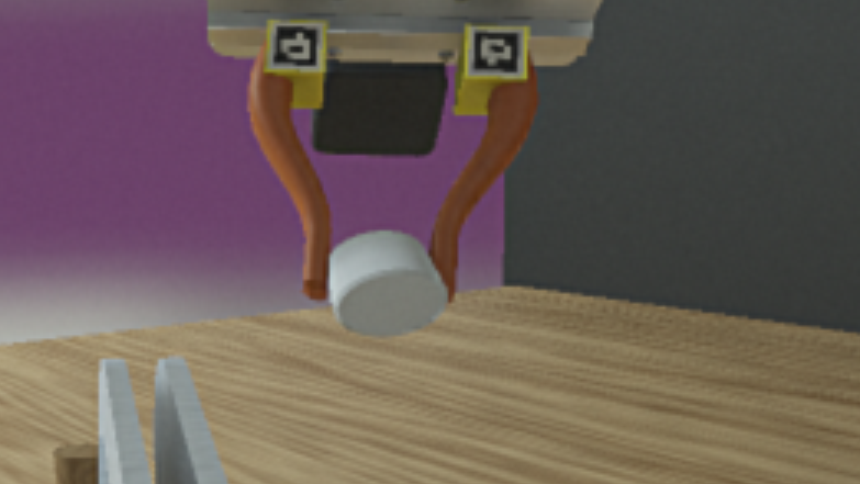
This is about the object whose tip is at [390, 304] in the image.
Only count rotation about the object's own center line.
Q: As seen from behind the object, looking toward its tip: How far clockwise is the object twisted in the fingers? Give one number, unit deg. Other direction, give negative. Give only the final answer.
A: 12

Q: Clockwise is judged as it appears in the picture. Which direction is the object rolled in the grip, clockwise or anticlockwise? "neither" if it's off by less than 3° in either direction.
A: Anticlockwise

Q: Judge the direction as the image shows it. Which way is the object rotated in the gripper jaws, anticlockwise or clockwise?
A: Anticlockwise
